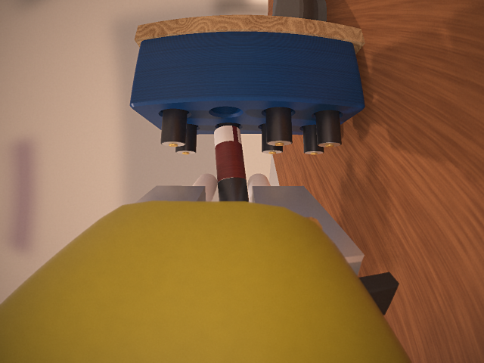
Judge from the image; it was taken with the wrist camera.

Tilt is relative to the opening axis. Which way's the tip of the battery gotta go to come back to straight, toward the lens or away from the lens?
Toward
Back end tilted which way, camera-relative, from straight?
Toward the camera.
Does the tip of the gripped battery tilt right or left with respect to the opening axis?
left
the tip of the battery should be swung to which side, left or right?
right
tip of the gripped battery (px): (227, 132)
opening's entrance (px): (225, 112)
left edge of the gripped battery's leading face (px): (213, 133)
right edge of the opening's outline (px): (240, 112)
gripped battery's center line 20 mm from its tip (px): (229, 158)
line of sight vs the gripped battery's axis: 59°
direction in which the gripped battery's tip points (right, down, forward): [-0.11, -0.94, 0.32]
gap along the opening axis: 14.8 mm
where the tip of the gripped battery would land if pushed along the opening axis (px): (227, 112)
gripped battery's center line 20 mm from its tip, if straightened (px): (226, 160)
